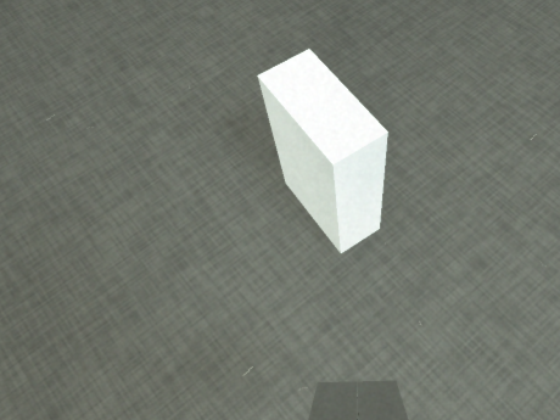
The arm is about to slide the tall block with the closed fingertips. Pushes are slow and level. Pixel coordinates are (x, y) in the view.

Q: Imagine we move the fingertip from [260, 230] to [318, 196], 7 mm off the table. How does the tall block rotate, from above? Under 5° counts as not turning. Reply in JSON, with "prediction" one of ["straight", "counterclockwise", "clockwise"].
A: {"prediction": "clockwise"}
